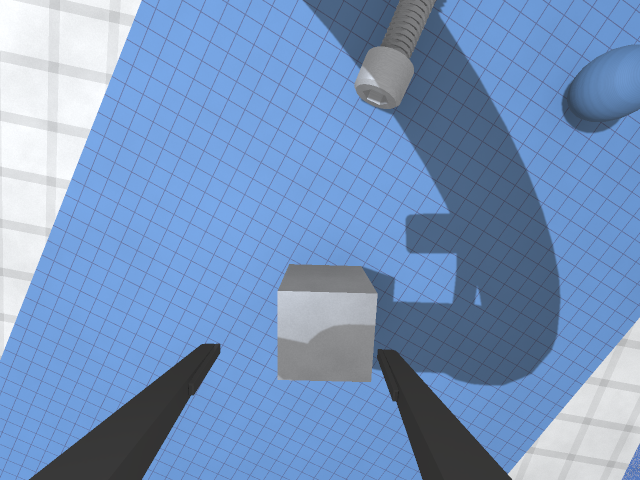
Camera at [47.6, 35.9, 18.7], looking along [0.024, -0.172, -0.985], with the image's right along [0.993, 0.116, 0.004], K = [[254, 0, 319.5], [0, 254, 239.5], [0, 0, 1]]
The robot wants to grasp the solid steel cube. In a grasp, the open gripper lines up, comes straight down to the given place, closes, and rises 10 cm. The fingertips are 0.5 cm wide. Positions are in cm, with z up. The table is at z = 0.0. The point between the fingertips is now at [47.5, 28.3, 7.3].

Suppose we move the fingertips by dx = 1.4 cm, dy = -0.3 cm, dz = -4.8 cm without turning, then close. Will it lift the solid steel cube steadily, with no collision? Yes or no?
Yes

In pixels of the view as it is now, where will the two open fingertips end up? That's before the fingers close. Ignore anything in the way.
[267, 311] and [380, 315]

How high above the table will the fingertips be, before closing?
2.5 cm

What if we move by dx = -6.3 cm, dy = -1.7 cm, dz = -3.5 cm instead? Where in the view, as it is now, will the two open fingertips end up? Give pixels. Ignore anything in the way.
[139, 329] and [261, 333]

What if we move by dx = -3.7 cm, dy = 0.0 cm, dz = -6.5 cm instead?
[204, 290] and [308, 294]
